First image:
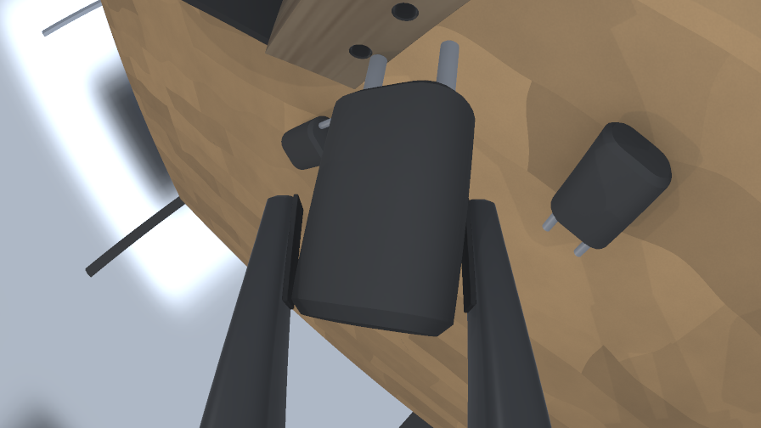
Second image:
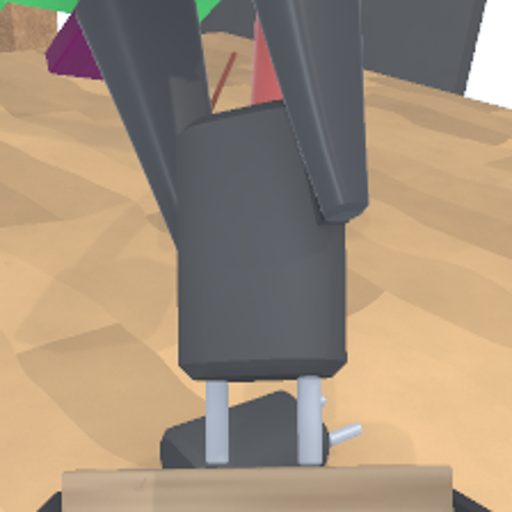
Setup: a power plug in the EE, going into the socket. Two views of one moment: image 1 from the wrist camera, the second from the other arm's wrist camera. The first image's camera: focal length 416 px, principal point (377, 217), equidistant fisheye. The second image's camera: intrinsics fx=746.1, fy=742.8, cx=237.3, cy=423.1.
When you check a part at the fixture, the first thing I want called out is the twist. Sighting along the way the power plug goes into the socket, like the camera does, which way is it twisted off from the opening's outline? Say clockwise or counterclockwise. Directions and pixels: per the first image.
clockwise
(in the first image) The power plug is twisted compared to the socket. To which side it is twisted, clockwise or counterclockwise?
Clockwise
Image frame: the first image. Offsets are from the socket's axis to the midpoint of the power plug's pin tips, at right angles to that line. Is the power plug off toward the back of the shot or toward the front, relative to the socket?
Toward the back
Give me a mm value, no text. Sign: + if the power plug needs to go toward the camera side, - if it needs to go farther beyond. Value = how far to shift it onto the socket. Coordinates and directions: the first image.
5
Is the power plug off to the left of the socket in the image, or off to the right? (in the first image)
It's off to the right.
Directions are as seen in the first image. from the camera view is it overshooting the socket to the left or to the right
to the right
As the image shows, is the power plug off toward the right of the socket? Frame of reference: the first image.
Yes
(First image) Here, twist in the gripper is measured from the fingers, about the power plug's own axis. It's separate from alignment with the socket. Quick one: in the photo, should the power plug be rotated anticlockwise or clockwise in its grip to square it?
It should be rotated clockwise in its grip.
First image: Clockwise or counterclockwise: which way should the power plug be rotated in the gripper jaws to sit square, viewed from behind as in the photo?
Clockwise
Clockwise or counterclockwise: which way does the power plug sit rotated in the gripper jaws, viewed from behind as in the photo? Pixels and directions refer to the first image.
Counterclockwise
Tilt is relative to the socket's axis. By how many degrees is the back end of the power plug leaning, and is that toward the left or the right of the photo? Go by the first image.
3°, toward the left.
